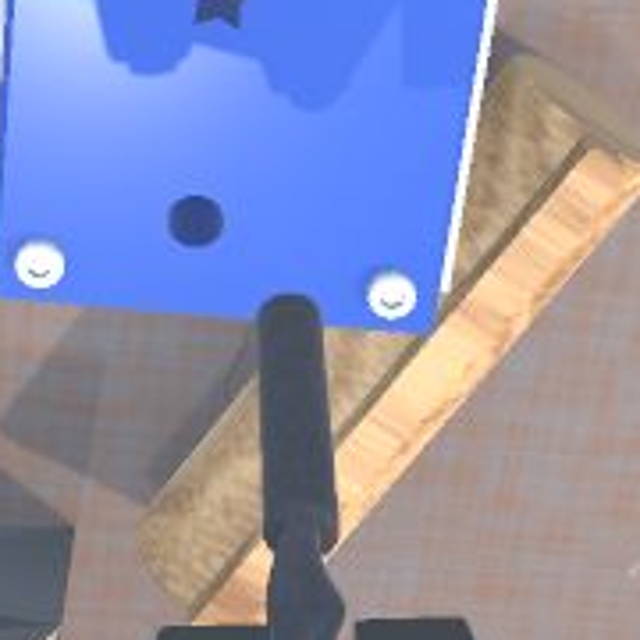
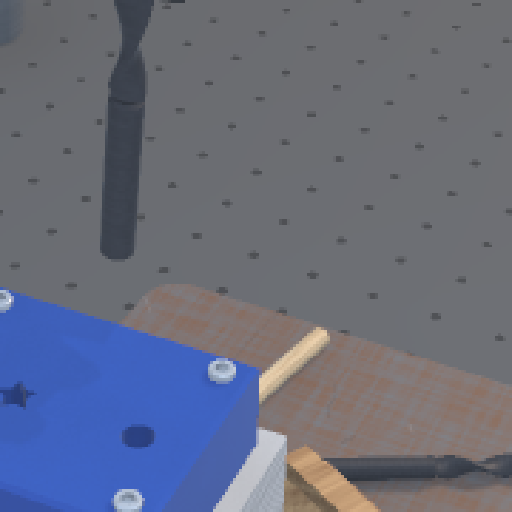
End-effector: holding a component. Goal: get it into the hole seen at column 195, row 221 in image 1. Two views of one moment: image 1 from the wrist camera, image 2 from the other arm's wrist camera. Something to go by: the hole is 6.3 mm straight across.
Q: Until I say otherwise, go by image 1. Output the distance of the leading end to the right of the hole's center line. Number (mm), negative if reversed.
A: 9.2
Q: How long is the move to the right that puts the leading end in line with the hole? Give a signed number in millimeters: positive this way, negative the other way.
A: -9.2
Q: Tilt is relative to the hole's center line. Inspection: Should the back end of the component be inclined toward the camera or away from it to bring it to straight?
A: The back end should be inclined 6° toward the camera.
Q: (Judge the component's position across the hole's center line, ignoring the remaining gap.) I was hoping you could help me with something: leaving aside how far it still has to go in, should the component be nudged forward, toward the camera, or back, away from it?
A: back
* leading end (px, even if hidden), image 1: (288, 316)
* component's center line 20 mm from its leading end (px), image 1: (297, 454)
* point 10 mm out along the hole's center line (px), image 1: (193, 263)
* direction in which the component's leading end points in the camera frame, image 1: [-0.05, -0.48, 0.88]
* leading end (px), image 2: (116, 252)
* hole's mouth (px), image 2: (138, 436)
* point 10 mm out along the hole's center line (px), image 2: (136, 395)
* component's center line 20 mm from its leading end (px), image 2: (123, 152)
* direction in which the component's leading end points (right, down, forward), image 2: [-0.11, 0.65, 0.75]
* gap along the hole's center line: 33.0 mm
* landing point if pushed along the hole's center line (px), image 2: (124, 396)
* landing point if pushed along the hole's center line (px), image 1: (280, 167)
